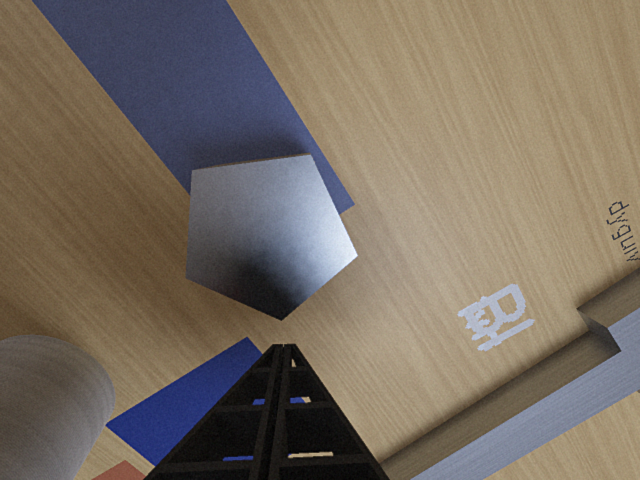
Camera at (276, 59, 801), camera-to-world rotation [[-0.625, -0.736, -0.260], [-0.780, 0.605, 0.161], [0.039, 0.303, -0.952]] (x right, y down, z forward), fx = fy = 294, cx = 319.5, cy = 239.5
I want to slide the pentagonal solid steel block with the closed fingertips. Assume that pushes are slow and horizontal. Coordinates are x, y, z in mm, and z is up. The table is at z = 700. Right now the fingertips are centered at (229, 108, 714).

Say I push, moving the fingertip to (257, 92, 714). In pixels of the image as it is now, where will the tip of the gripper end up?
(263, 264)

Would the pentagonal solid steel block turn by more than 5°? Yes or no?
No

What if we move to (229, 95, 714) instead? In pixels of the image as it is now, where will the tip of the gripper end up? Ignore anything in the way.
(313, 329)

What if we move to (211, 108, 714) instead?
(317, 380)

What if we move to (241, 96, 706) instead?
(289, 293)
